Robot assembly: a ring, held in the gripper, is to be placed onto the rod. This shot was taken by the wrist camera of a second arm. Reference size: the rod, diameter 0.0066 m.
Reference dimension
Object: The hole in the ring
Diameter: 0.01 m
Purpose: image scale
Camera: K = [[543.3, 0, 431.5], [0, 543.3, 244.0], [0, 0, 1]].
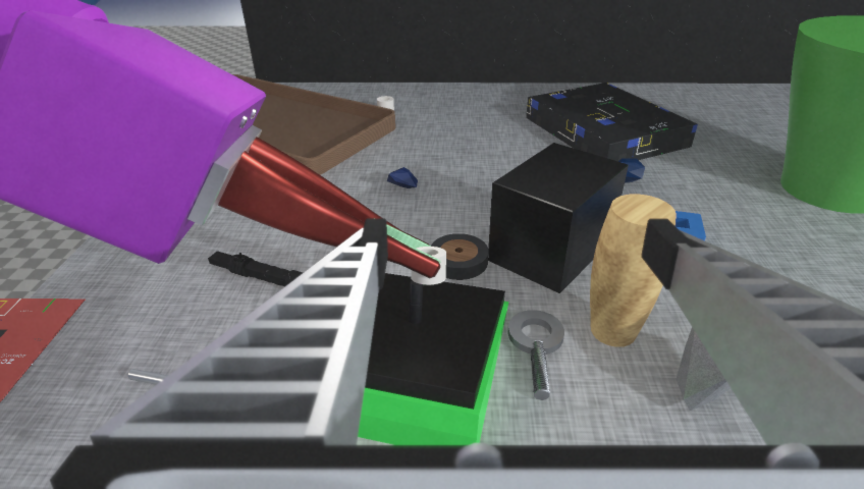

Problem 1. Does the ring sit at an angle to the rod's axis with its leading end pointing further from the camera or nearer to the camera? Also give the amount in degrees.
1.5° nearer

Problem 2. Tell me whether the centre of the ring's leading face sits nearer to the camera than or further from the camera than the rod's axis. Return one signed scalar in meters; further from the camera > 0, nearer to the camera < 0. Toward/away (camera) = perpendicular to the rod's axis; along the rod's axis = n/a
0.0010

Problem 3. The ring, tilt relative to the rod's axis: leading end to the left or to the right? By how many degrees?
2.7° right

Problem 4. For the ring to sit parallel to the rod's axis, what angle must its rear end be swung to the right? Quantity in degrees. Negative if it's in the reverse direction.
2.7

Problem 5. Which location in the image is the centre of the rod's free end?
x=416, y=282

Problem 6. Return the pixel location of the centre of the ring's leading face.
x=428, y=278

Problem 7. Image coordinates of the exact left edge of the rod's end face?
x=410, y=282

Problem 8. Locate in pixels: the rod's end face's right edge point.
x=423, y=282

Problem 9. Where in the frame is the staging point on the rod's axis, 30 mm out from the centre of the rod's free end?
x=419, y=226

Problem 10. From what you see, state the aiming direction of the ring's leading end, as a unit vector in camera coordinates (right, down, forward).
[-0.01, 0.95, 0.32]

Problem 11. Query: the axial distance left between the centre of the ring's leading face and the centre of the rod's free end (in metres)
0.0022

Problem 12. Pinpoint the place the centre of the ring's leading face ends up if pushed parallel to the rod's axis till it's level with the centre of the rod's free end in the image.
x=428, y=282

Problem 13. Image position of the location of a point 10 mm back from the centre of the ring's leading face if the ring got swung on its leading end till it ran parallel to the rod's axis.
x=429, y=259
